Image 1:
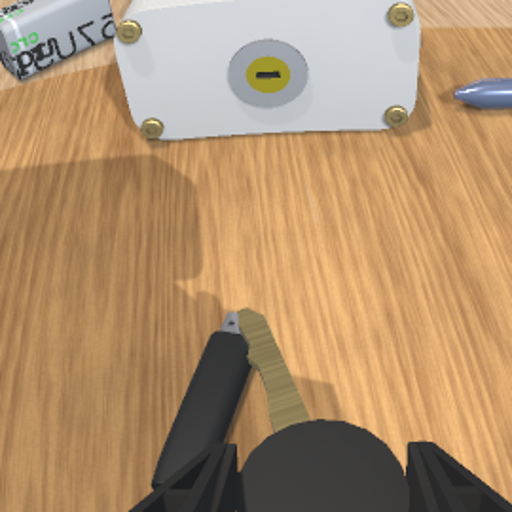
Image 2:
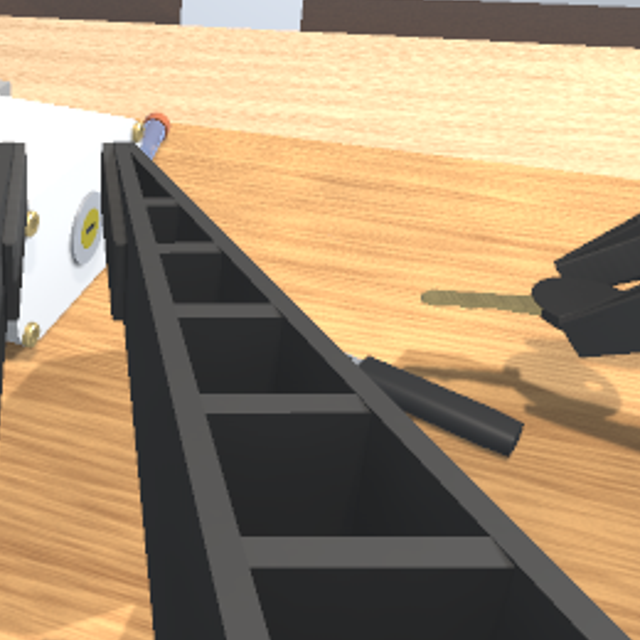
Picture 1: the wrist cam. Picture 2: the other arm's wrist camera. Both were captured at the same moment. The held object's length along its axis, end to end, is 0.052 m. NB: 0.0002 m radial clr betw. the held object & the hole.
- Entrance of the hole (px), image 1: (268, 75)
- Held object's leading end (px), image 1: (242, 312)
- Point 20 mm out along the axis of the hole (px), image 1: (264, 112)
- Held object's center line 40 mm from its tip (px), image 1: (324, 503)
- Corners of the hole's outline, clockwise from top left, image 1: (255, 72), (279, 71), (280, 77), (256, 79)
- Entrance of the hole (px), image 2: (90, 228)
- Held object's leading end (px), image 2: (422, 298)
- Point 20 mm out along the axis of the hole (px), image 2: (154, 243)
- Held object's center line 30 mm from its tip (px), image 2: (551, 306)
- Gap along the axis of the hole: 90.3 mm
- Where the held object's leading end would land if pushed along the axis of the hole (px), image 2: (89, 219)
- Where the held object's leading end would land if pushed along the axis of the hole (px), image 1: (266, 66)

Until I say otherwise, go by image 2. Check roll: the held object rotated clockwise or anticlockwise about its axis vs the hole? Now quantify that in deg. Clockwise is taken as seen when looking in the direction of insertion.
Clockwise, 1°

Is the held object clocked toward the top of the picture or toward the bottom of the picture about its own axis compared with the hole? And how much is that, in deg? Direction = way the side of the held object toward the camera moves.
Up, 1°

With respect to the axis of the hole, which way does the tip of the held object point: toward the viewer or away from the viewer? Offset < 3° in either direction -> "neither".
Toward

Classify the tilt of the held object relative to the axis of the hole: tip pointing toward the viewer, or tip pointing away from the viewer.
Toward

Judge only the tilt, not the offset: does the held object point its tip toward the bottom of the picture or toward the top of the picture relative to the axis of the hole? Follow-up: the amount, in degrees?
Down, 10°

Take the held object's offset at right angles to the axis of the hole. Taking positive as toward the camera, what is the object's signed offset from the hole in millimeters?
+1.8 mm

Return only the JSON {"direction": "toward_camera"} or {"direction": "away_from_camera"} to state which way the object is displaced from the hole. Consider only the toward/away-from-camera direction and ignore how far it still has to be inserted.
{"direction": "toward_camera"}

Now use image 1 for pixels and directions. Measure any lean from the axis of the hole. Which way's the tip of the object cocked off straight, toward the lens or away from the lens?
Away

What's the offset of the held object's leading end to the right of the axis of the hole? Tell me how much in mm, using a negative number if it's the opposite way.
-0.8
